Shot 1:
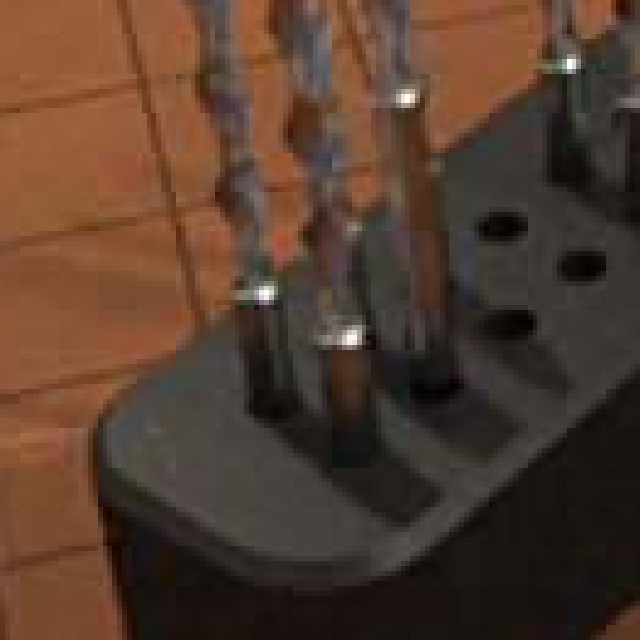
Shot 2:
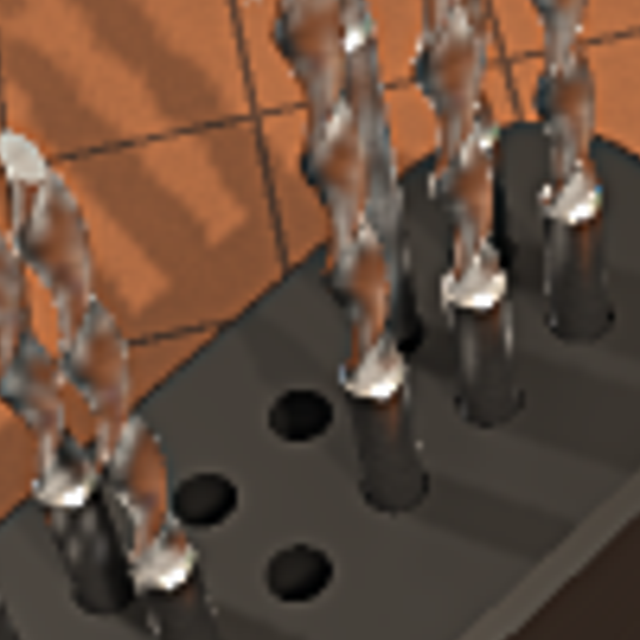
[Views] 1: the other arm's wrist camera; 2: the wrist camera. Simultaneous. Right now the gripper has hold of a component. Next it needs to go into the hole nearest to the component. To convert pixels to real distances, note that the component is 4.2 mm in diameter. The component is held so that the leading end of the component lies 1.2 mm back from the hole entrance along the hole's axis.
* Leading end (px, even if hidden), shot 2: (390, 325)
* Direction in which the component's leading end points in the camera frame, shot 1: [0.04, 0.81, 0.58]
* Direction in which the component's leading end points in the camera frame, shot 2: [0.13, 0.50, 0.86]
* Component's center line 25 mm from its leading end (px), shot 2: (349, 84)
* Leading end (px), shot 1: (435, 373)
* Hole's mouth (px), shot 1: (435, 385)
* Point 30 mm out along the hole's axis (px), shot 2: (341, 39)
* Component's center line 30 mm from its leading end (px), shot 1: (395, 93)
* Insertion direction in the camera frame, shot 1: [0.03, 0.81, 0.58]
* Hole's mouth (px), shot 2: (393, 333)
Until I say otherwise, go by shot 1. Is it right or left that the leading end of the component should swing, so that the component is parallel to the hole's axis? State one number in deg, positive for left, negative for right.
0
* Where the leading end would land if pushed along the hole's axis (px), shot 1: (436, 383)
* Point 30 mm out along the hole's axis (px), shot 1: (398, 106)
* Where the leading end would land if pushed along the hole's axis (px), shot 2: (392, 335)
